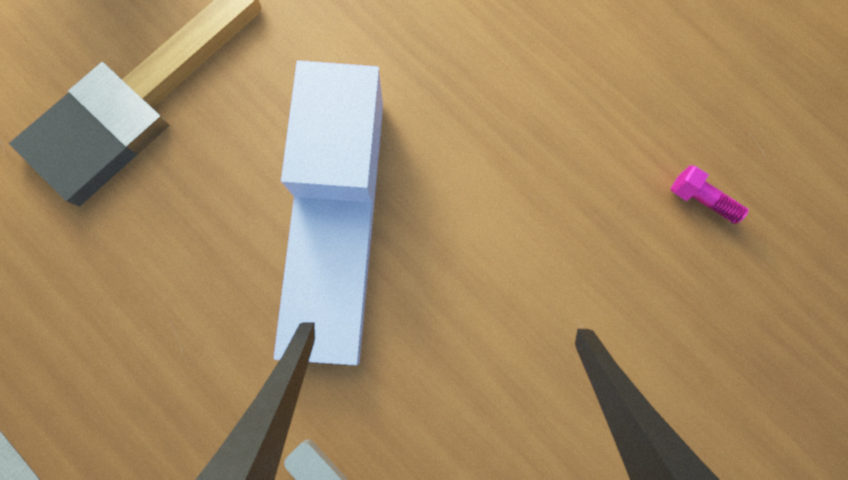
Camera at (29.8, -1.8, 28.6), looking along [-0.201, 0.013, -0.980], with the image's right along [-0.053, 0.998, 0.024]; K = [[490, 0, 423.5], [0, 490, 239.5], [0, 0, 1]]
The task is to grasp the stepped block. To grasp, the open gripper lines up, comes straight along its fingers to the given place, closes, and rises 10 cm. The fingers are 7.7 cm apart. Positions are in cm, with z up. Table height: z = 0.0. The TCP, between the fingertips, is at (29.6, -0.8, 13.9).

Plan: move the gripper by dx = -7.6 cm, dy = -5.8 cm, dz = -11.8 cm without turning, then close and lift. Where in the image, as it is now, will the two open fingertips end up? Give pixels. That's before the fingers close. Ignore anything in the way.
(265, 189) and (402, 193)

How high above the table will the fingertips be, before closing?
2.1 cm

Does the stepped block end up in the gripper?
Yes.

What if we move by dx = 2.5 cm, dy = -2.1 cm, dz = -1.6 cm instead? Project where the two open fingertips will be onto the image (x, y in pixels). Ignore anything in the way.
(251, 408) and (494, 413)

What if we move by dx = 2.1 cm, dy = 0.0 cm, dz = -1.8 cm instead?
(319, 397) and (558, 402)

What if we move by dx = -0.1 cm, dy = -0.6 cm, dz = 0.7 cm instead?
(288, 325) and (562, 332)

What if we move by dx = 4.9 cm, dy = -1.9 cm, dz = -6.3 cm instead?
(286, 455) and (478, 459)

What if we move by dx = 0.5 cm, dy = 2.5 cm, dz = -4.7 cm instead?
(403, 349) and (601, 353)

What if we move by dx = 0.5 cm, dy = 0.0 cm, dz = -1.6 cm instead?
(323, 347) and (560, 352)

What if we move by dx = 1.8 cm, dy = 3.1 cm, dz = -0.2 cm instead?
(417, 400) and (679, 405)

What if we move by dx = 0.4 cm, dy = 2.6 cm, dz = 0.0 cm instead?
(402, 347) and (663, 353)
